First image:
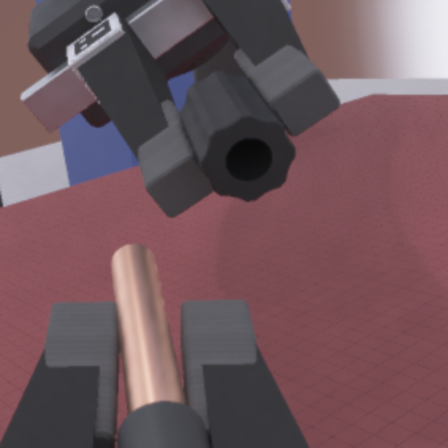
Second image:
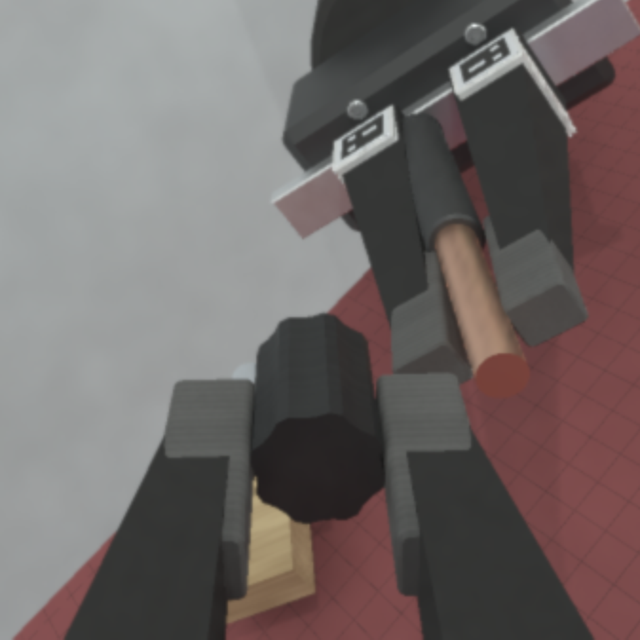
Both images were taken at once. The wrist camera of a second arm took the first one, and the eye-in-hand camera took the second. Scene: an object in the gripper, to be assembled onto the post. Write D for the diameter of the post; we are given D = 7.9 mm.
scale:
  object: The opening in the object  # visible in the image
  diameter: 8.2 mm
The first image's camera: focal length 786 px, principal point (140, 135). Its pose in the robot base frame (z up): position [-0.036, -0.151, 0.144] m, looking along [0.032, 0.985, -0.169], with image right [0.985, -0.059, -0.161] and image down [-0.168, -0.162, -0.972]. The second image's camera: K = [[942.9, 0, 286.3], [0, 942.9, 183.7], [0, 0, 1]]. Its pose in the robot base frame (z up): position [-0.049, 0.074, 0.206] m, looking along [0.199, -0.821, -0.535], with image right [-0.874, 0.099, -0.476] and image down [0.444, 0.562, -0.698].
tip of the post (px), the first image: (133, 263)
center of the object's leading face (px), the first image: (249, 159)
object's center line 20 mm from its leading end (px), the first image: (224, 116)
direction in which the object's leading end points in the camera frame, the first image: [0.11, 0.39, -0.92]
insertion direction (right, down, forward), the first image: [0.09, 0.36, -0.93]
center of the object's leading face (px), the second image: (314, 361)
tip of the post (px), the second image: (502, 375)
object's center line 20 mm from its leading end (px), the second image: (317, 451)
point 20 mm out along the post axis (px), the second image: (535, 470)
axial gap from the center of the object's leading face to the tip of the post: 0.8 mm
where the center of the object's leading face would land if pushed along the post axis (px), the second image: (314, 358)
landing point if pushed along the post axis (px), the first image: (250, 161)
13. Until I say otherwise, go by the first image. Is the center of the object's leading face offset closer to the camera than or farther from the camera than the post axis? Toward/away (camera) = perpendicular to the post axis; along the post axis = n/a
closer
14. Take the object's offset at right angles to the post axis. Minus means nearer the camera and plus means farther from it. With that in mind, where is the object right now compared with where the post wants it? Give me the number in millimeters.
-11.9 mm
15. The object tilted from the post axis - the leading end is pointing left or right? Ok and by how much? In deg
0 deg
